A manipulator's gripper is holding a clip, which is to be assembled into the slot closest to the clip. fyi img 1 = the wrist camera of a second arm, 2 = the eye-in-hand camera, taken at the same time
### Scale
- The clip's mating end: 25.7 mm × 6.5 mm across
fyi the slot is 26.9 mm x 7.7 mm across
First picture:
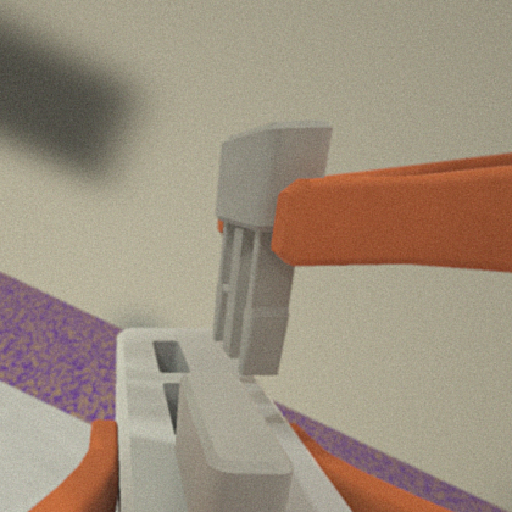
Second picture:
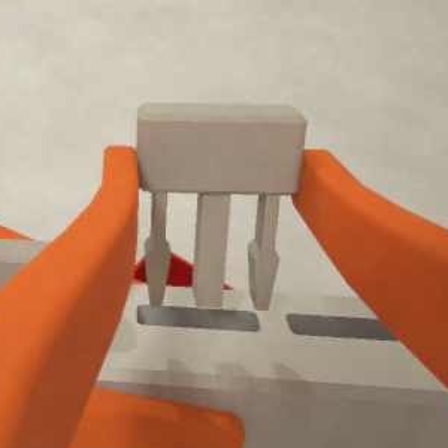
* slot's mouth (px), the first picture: [186, 406]
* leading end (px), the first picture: [241, 354]
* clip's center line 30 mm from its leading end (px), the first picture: [262, 192]
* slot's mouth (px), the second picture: [197, 317]
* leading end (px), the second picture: [206, 299]
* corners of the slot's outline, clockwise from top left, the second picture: [137, 304], [256, 311], [262, 332], [136, 324]
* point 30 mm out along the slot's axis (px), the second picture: [205, 193]
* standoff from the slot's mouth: 11.4 mm
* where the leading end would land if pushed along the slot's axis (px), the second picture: [203, 347]
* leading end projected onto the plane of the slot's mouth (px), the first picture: [235, 406]
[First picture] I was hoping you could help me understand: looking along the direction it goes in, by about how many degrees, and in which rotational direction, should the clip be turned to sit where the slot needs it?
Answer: 2° clockwise
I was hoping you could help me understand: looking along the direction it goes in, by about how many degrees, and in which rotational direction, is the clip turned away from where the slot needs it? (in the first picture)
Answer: 2° counterclockwise
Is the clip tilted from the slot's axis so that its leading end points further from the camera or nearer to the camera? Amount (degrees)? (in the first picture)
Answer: 0°
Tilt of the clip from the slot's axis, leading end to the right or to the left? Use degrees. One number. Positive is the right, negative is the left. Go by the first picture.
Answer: 0
